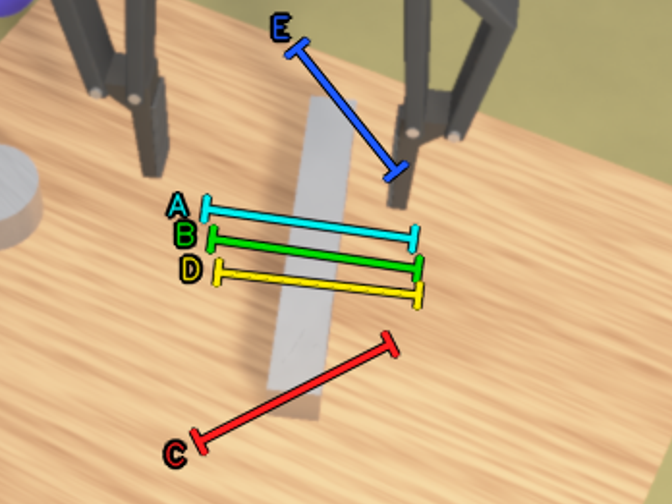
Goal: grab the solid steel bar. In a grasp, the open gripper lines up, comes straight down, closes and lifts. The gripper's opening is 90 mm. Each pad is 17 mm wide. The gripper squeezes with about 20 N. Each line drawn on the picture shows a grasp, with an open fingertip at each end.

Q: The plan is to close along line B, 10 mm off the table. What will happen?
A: It's held firmly, and lifts cleanly.
